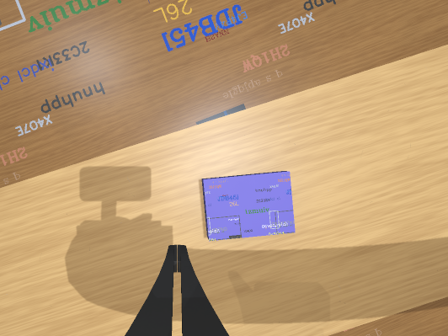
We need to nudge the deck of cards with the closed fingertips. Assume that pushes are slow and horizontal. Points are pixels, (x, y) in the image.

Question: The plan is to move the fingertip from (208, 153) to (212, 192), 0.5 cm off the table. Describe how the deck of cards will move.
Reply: It slides, and turns counterclockwise by about 15° (seen from above).
